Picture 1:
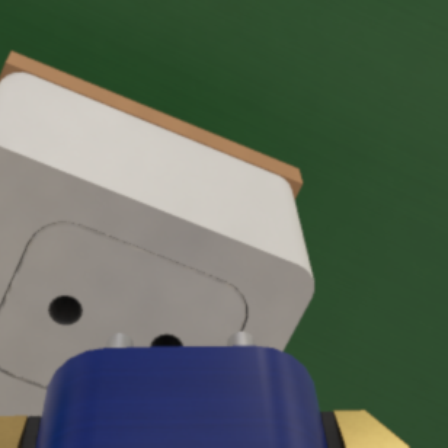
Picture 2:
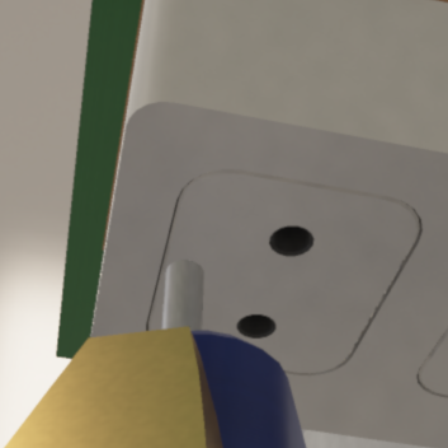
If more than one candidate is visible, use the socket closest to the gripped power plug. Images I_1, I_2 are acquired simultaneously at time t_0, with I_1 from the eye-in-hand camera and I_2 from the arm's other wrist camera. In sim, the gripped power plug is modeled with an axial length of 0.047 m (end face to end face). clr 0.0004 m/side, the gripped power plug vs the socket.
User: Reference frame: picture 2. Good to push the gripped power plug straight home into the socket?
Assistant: Not yet. Roll the gripped power plug 24° clockwise, as seen from its back end. Shift the gripped power plug 9.0 mm right and 9.5 mm farther from the camera. Then guide it straight in.
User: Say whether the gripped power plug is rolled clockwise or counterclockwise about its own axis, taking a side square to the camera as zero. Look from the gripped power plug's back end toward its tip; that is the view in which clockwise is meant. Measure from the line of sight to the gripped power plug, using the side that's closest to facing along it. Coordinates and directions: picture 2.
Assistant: Counterclockwise
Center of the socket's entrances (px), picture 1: x=116, y=329
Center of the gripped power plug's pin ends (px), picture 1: x=180, y=342
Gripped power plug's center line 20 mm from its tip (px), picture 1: x=181, y=431
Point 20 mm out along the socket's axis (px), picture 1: x=108, y=406
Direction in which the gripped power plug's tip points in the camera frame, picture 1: [-0.02, -0.28, 0.96]
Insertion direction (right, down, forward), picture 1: [-0.01, -0.27, 0.96]
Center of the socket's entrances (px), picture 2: x=272, y=286
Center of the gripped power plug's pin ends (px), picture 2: x=203, y=320
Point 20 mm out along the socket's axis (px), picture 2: x=274, y=407
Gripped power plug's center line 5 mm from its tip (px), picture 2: x=202, y=353
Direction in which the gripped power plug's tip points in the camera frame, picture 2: [0.04, -0.76, 0.65]
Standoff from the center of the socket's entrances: 13.8 mm
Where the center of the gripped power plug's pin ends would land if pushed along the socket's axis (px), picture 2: x=207, y=239
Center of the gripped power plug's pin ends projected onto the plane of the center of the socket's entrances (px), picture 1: x=180, y=293
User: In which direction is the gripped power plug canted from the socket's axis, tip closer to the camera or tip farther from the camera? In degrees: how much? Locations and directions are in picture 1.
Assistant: Closer, 1°
